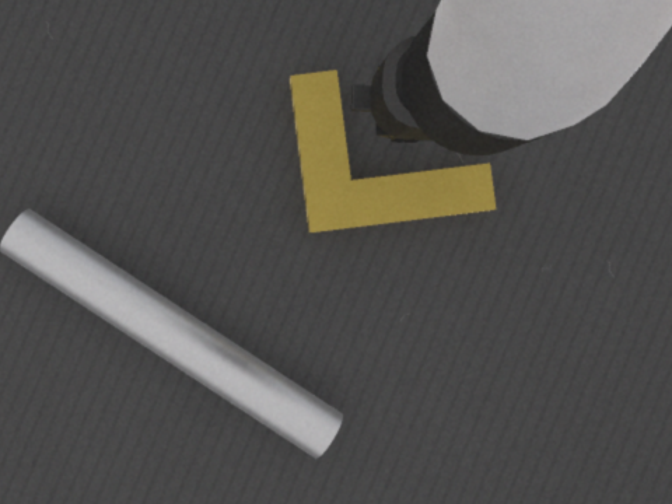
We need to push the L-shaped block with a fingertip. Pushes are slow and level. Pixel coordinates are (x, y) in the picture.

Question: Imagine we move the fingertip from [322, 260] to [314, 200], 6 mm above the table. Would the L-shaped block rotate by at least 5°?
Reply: Yes.
